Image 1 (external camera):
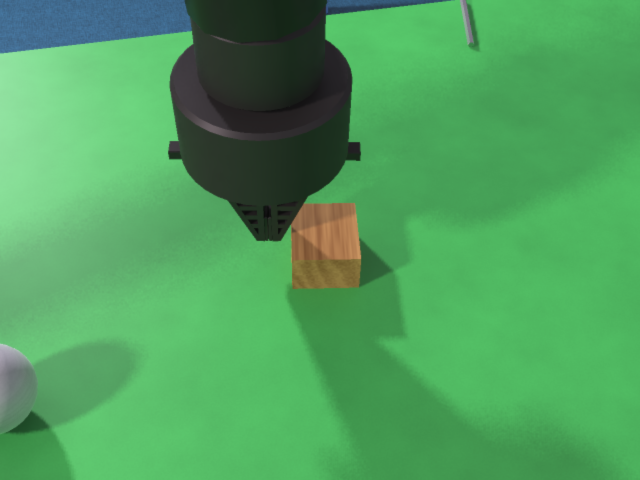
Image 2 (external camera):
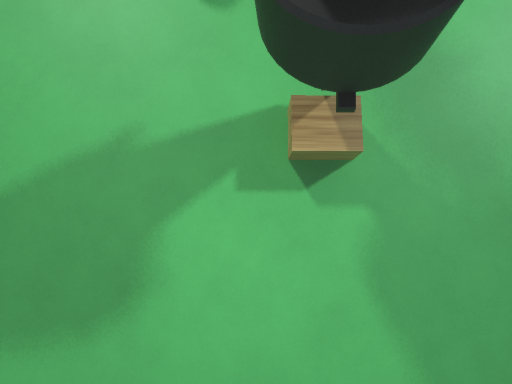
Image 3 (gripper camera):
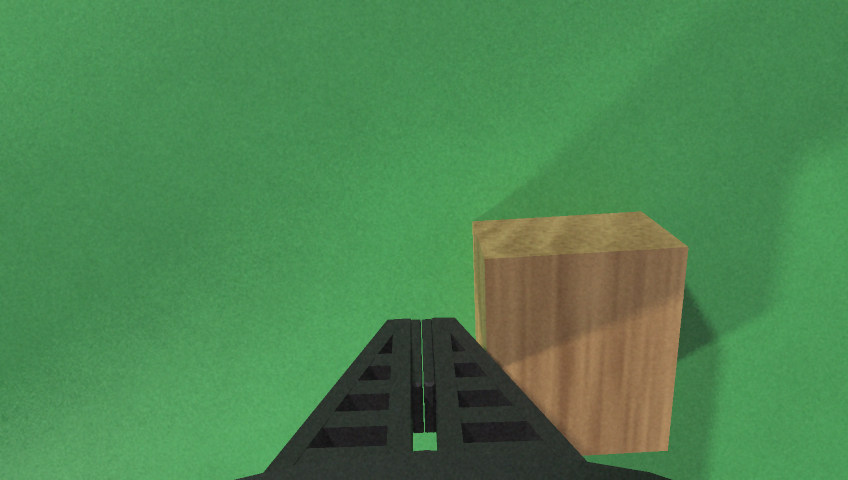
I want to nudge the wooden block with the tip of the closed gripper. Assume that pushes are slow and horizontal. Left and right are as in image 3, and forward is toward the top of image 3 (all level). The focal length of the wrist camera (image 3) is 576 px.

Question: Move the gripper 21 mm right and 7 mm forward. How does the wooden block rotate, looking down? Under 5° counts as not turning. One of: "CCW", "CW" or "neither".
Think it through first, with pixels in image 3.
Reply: The push goes from [421, 341] to [524, 311].
In image 3, it goes mostly right.
The center of mass is at [567, 332]. Projected to the push's height, it's at [575, 347].
The push's line passes above the center of mass.
Pushing right, above the center of mass, turns it clockwise.
Answer: CW

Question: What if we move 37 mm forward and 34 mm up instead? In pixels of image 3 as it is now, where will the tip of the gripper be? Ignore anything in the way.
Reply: [425, 216]
